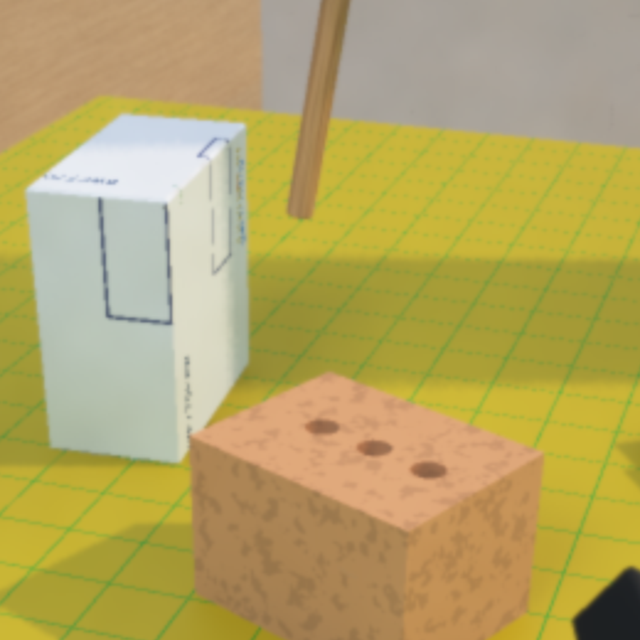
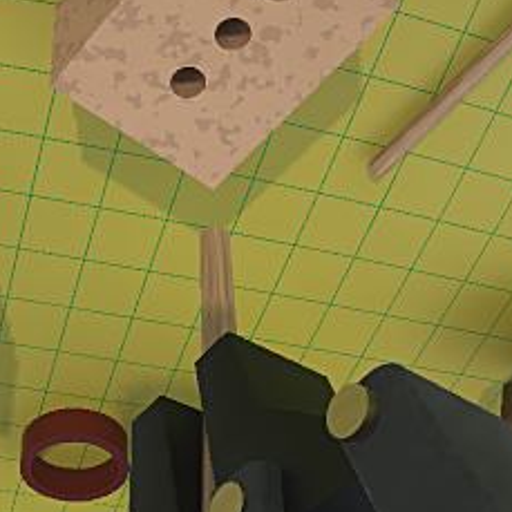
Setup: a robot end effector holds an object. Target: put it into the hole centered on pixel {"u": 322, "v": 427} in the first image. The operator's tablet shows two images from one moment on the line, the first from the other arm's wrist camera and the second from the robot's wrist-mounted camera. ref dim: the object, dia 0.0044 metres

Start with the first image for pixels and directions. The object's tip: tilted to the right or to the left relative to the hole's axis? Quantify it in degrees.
9.3 degrees left

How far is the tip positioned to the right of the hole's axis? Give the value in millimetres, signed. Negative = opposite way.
-4.2

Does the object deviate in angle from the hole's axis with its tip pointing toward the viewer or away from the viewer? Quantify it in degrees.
3.8 degrees toward

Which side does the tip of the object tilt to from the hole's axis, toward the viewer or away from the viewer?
Toward

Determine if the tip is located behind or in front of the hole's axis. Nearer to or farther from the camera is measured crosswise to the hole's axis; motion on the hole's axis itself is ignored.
In front

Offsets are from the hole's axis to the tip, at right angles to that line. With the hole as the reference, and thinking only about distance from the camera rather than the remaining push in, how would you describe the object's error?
Closer to the camera than the target
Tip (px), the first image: (299, 215)
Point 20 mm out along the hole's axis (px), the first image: (324, 318)
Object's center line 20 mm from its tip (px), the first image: (321, 85)
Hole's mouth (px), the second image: (188, 82)
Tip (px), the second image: (214, 238)
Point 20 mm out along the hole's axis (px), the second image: (198, 146)
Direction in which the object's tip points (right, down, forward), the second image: [0.11, -0.59, 0.80]
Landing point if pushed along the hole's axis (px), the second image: (193, 103)
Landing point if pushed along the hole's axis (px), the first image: (298, 428)

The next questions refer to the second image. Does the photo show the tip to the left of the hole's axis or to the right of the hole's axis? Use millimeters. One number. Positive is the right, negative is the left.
0.3
